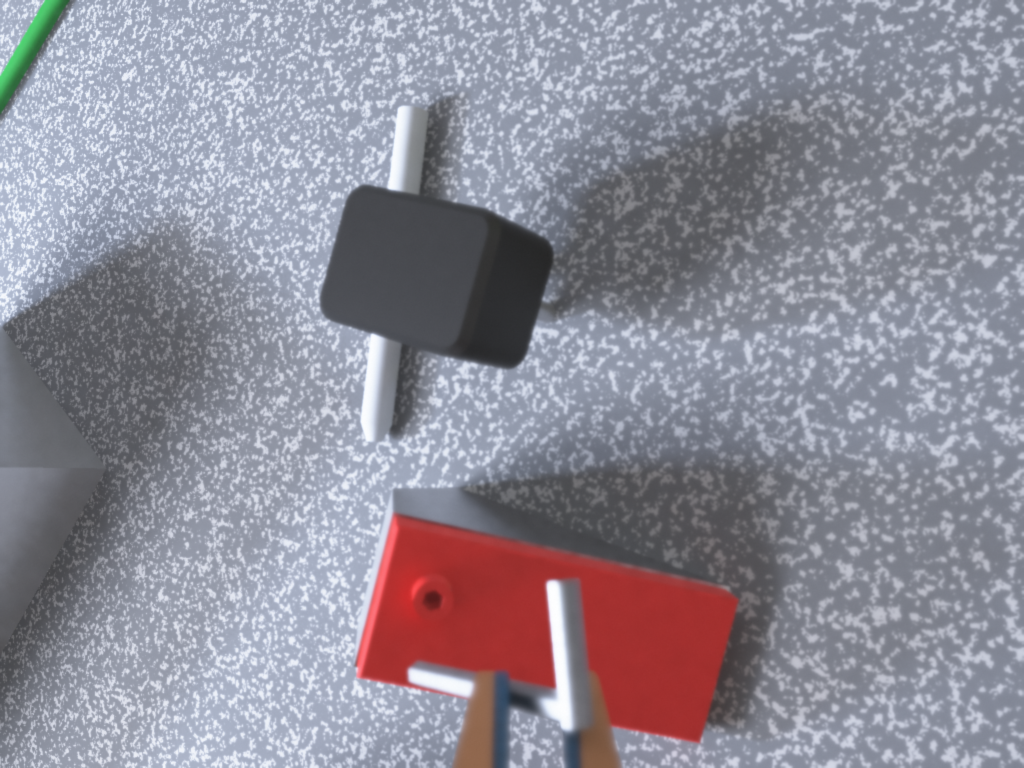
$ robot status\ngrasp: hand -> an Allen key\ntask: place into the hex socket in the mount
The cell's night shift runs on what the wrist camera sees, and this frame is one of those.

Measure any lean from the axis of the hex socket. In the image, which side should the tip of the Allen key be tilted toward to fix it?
Right
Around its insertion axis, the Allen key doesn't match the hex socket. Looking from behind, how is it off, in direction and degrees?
Counter-clockwise by 15°
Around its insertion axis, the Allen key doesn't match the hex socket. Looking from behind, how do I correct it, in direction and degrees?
Clockwise by 15°
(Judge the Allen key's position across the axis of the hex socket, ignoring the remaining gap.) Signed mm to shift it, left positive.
-3.3 mm
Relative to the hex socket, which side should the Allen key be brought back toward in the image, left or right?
Right
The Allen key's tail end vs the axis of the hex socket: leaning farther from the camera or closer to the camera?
closer
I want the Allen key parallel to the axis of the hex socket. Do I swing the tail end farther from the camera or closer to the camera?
farther
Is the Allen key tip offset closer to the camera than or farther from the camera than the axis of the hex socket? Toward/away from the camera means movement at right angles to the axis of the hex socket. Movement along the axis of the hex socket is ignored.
farther
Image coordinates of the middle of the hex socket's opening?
[433, 600]
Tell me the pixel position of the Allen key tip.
[418, 672]
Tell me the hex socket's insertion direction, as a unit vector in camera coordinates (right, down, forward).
[-0.14, -0.08, 0.99]
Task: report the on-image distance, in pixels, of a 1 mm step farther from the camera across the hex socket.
6.1
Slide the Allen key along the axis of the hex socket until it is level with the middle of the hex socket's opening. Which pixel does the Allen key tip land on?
[413, 611]
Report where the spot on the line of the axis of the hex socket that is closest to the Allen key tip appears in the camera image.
[442, 659]
